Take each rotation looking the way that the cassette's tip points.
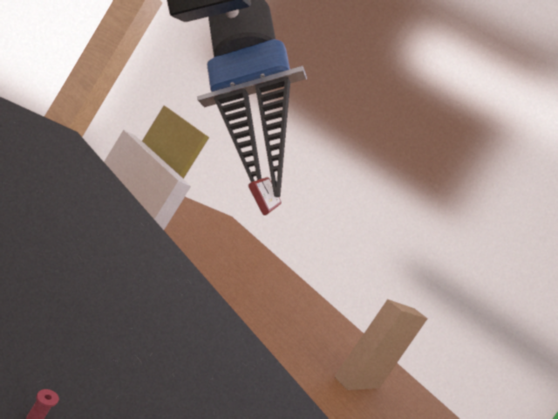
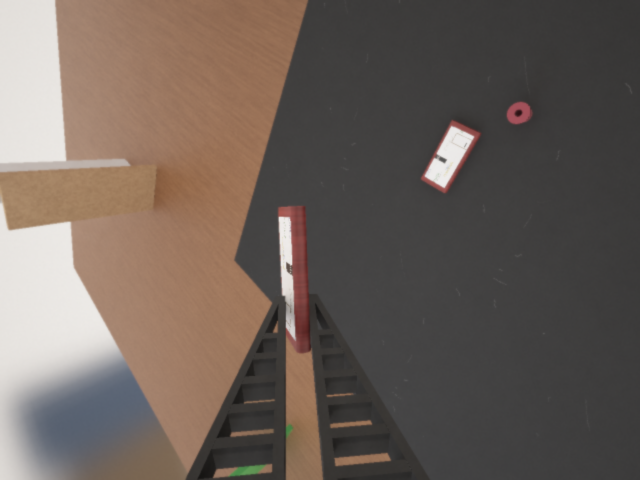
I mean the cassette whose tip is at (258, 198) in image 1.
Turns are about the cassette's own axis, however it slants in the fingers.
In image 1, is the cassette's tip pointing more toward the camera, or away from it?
toward
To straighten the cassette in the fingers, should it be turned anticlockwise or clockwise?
anticlockwise
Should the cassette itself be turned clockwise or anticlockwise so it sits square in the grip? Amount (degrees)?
anticlockwise, 13.5°
